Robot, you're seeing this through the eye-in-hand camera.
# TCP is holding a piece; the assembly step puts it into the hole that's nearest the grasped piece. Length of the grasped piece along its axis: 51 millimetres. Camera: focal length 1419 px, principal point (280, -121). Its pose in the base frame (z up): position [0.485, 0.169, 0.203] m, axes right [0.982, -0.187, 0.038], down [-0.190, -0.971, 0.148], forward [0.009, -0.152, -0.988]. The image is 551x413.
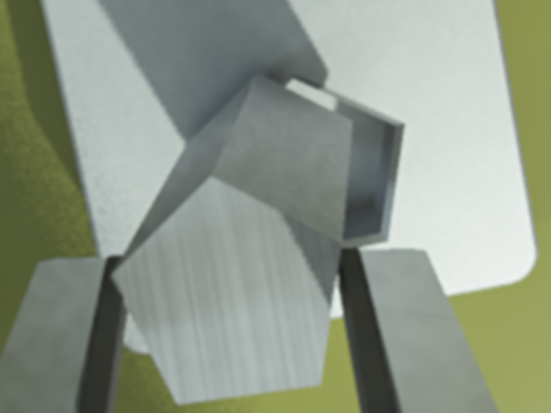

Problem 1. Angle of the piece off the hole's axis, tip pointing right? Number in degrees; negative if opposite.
5

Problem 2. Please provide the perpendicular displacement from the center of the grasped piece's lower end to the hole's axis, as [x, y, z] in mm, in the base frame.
[4.6, -4.2, 0.0]

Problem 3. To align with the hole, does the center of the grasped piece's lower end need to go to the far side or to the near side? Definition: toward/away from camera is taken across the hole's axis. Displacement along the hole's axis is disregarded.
Far side

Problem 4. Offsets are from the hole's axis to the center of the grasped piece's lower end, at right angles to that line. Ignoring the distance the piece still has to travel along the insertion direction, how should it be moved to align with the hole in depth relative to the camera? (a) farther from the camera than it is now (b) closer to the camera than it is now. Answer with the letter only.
a

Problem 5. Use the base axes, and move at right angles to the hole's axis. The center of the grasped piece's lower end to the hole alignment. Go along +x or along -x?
+x

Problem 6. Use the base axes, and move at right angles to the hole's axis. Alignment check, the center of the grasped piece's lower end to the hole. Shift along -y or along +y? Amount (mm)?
4.2 mm -y

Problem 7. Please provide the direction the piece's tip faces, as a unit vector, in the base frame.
[0.09, -0.11, -0.99]

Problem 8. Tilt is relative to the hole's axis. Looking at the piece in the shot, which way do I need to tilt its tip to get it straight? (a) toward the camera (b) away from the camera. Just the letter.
a

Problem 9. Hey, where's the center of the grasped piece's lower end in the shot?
(272, 161)

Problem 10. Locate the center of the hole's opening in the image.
(311, 173)

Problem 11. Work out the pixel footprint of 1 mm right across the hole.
7.5

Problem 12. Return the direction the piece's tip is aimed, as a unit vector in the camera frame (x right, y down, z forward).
[0.07, -0.05, 1.00]

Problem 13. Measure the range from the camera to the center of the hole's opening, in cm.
19.4 cm

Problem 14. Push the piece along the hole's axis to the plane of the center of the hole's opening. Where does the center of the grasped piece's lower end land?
(272, 150)

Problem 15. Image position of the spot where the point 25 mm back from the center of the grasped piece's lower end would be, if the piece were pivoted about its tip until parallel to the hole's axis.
(280, 237)
